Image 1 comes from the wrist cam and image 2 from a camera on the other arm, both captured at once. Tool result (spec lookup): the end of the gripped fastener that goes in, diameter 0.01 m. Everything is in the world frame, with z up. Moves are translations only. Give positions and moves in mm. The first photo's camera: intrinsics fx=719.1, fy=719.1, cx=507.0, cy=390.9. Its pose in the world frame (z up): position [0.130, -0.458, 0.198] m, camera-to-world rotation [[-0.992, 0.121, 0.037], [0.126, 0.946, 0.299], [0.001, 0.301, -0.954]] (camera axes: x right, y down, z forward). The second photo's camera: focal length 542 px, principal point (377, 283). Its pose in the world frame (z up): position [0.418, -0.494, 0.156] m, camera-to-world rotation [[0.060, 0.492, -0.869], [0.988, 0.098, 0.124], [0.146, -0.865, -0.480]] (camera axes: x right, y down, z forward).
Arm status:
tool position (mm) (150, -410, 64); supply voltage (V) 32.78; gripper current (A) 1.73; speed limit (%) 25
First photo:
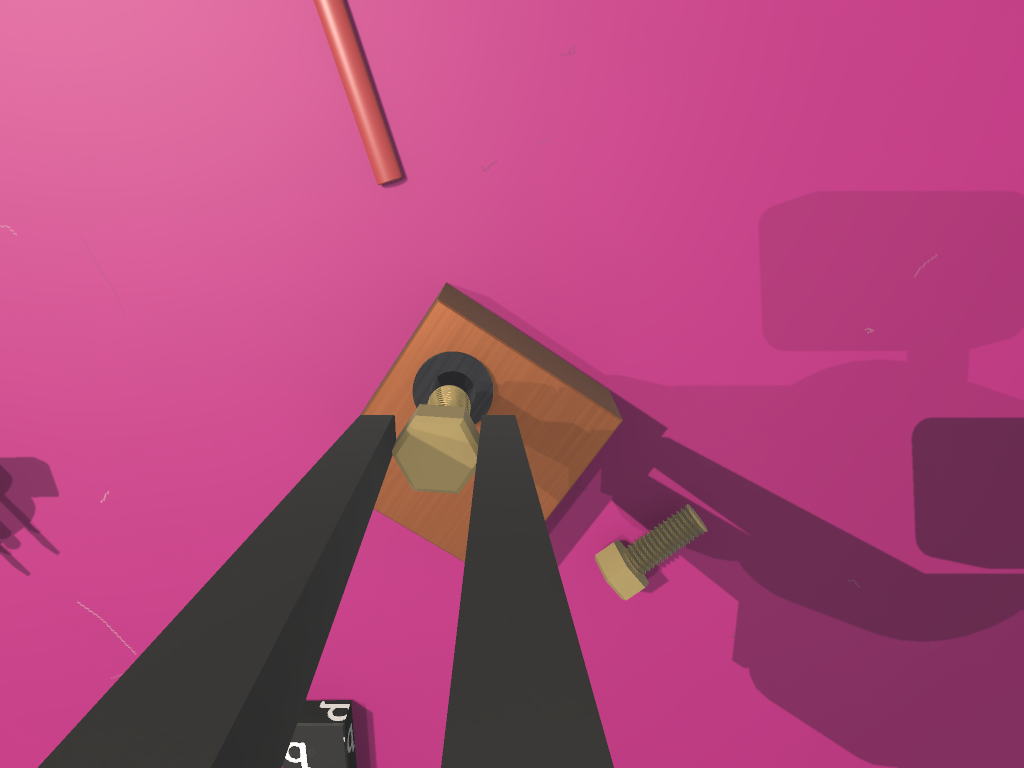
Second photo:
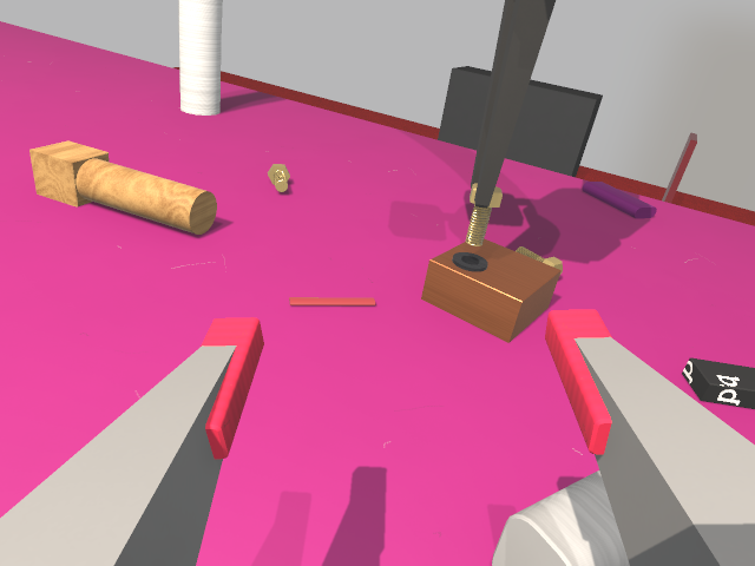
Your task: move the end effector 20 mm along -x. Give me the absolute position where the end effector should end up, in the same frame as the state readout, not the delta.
(130, -410, 64)
